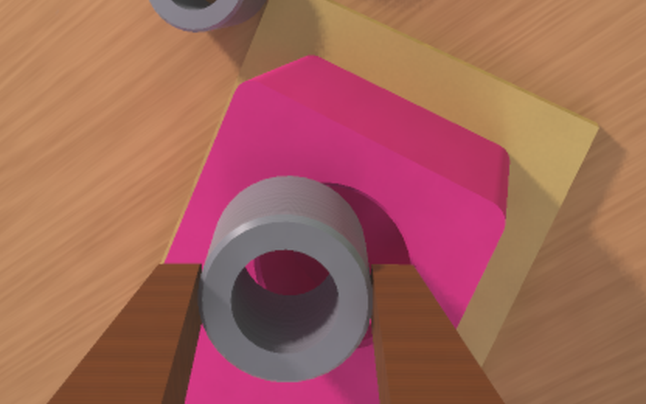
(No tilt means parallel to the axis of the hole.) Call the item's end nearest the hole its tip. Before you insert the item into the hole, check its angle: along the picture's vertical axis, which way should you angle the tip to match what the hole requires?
Down
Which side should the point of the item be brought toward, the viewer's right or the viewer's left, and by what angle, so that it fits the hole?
The viewer's right, 16°
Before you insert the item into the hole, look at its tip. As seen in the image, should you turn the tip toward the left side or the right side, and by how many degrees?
The right side, 16 degrees
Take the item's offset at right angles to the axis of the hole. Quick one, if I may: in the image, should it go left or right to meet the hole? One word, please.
right
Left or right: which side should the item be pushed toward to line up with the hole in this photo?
right
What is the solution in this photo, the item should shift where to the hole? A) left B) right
B
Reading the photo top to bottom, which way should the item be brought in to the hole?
Toward the bottom
